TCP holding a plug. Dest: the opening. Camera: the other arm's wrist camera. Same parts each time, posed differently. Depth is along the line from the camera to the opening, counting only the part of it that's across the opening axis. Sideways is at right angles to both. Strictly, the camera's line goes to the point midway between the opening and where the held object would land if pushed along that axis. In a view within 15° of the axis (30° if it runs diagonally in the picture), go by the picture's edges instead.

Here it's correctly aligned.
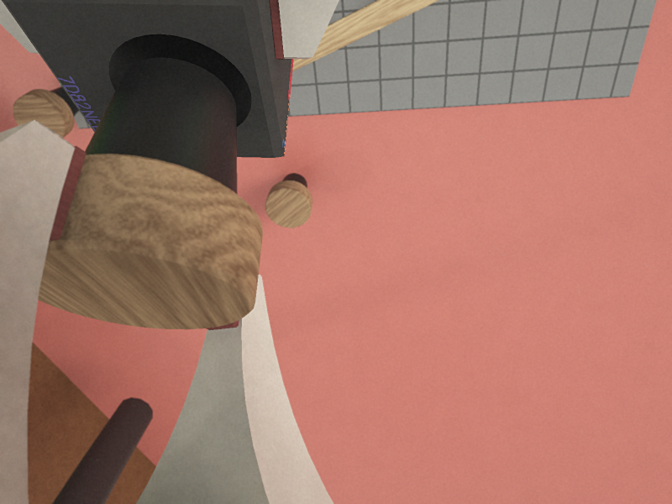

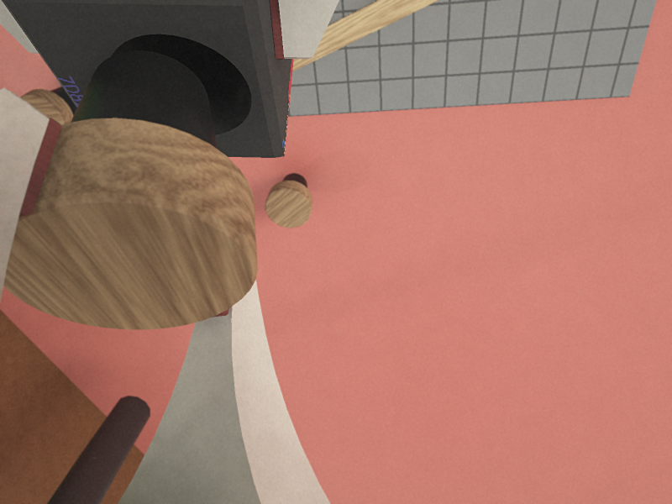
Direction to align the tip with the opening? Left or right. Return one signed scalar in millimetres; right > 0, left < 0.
5.8

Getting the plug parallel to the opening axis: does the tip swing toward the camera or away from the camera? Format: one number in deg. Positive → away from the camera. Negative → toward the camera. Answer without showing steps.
-11

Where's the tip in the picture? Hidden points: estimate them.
[152, 100]

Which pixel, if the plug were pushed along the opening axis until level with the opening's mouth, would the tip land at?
[154, 90]

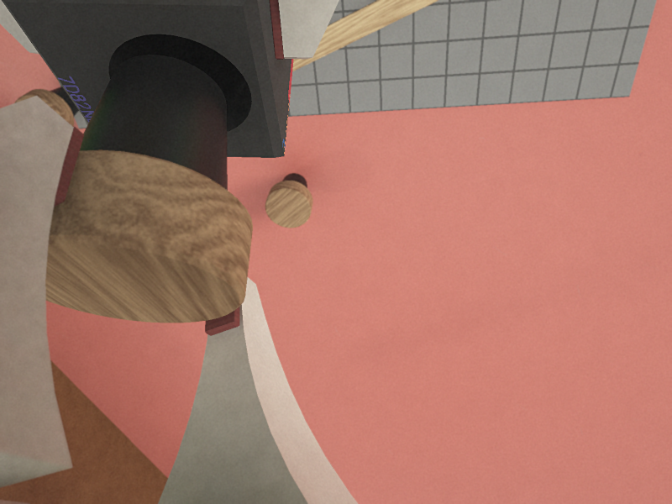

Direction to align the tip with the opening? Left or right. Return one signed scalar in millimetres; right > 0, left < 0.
2.1

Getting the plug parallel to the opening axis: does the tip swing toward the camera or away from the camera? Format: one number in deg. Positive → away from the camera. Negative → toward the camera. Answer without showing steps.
0

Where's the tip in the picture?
[171, 97]

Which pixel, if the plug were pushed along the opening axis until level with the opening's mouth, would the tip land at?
[172, 93]

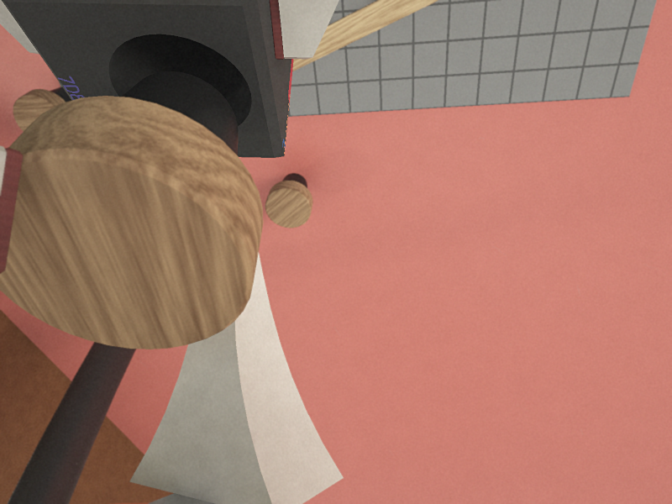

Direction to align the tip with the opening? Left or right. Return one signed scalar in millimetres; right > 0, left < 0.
-1.6

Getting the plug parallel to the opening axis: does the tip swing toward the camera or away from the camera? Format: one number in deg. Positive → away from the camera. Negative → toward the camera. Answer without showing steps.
-21

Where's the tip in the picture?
[183, 125]

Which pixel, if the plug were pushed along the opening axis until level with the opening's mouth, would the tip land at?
[188, 101]

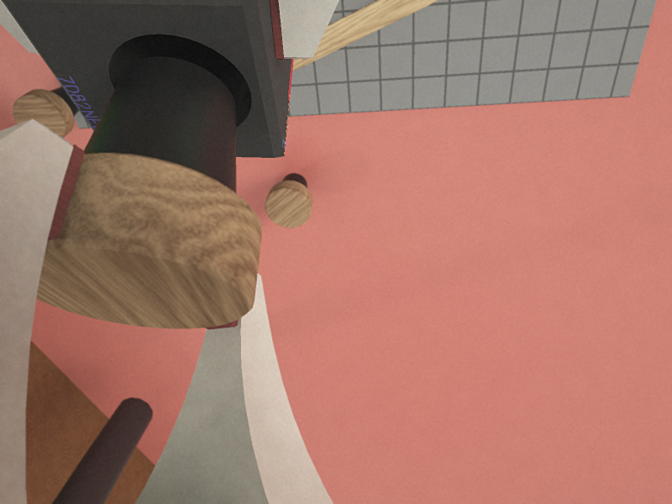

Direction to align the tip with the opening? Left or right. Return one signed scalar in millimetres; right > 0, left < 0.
0.2

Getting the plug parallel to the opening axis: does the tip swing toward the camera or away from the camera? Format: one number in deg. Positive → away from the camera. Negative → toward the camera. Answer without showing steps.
0

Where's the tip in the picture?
[179, 100]

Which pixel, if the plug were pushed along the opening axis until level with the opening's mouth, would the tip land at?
[181, 91]

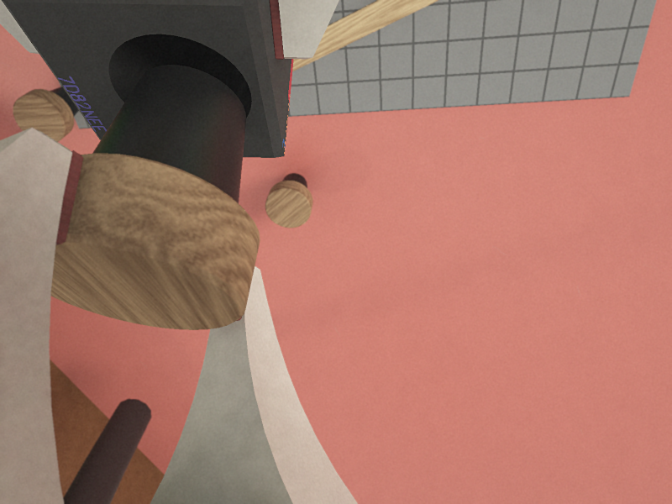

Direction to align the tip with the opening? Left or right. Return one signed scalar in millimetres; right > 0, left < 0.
-2.9

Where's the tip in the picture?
[193, 107]

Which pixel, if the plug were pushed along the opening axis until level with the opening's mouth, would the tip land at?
[194, 102]

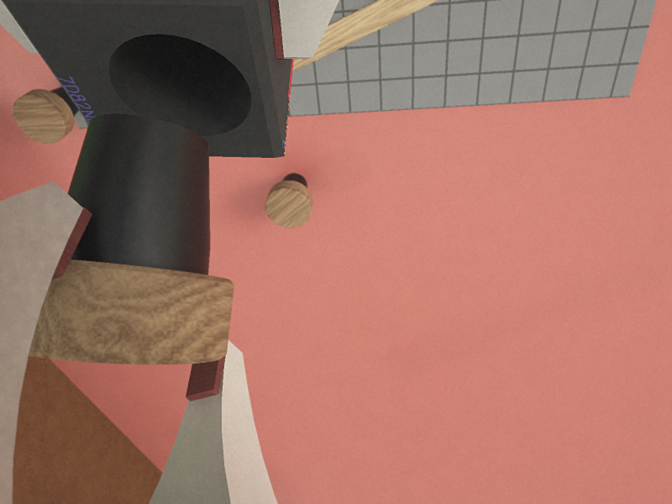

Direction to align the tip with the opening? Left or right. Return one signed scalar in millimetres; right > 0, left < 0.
4.2

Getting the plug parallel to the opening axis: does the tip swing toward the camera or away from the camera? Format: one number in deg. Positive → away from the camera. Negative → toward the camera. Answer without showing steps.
18

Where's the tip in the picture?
[151, 137]

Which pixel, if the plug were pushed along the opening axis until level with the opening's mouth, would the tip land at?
[161, 97]

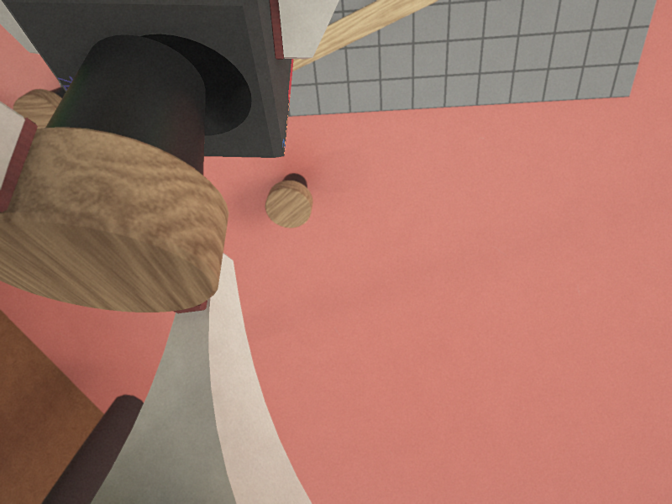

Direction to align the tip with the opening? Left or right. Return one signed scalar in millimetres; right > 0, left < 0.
7.3

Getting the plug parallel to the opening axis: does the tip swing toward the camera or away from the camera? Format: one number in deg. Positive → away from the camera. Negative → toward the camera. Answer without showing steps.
0

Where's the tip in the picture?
[148, 81]

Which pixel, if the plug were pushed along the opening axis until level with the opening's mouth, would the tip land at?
[148, 81]
